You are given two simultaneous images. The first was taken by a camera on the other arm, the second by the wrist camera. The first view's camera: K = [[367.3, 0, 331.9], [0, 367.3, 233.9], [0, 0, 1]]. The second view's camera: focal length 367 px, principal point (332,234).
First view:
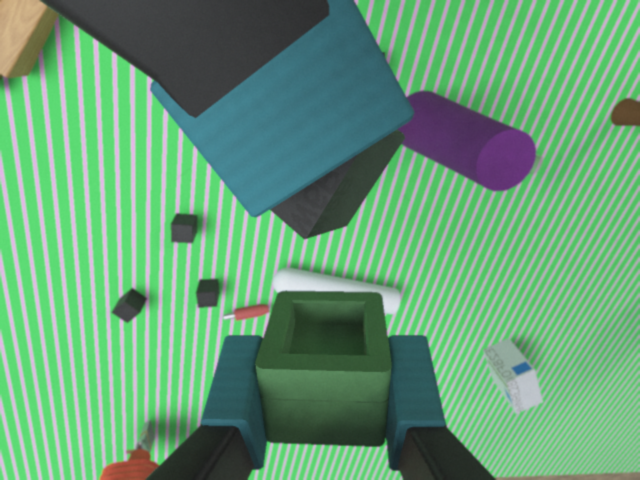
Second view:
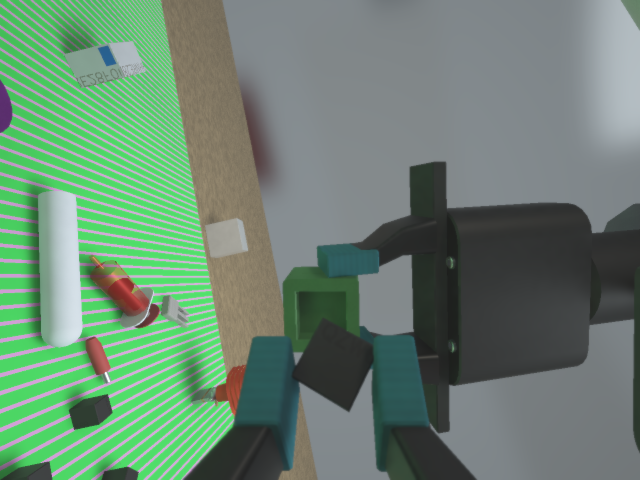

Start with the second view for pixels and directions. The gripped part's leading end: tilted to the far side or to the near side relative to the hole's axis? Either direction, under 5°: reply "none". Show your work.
Leading end at (338,369)
20 mm back along its center line: (335,362)
If it were straight, that would be at (336,409)
The difference has a component of 40.2 px to the near side
At about 3.99 px/mm, that's 40.2 / 3.99 = 10.1 mm
Its back end leans asin(10.1 / 20) = 30° that way, so its leading end points to the far side
=> Far side
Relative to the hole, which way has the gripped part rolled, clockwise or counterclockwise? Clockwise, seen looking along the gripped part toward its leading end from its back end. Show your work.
Across its leading end, its midline runs from (325,393) to (350,345)
Matched to the hole, that would run from (338,397) to (338,342)
So it's rolled about 29° clockwise
=> Clockwise
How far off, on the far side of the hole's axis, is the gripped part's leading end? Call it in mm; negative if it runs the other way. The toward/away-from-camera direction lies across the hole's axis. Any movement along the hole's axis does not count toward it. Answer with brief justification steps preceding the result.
The second view: leading end at (338,369), hole at (321,316)
The first view: leading end at (295,207), hole at (326,324)
Let g be the gap along the axis, d the offset away from the second view's camera, and s the offset to the right in the second view
s ≈ 7.7 mm
In the second view it looks 13.7 mm out along the axis: 0.33 g + 0.94 d - 0.08 s = 13.7
In the first view it looks 21.3 mm out along the axis: 0.77 g + 0.14 d - 0.62 s = 21.3
Solving: g = 33.2 mm, d = 3.6 mm
=> 3.6
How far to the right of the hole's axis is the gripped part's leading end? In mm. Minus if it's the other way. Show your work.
Leading end at (338,369), hole at (321,316)
Gap along the axis ≈ 33.0 mm
Pushed straight in, it lands at (340,327)
Its miss has a component of 20.3 px right
Scale that way ≈ 2.65 px/mm
Offset = 20.3 / 2.65 = 7.7 mm
=> 7.7
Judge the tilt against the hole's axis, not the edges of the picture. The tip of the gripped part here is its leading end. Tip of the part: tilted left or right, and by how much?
Right by 4°
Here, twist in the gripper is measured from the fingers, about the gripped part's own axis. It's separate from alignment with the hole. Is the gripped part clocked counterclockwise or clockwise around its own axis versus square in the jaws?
Clockwise
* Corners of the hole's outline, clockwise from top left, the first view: (293,301), (364,302), (366,354), (281,351)
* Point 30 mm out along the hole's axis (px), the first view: (324,209)
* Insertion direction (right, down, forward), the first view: [0.01, 0.90, 0.43]
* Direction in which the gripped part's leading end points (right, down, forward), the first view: [-0.50, 0.77, 0.39]
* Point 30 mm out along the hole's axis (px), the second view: (314,349)
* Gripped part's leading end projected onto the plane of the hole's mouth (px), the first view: (303,345)
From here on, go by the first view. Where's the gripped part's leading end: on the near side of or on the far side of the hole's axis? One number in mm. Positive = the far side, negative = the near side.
-6.5
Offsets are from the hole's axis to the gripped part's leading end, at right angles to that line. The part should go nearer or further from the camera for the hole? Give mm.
Further, 6.5 mm.
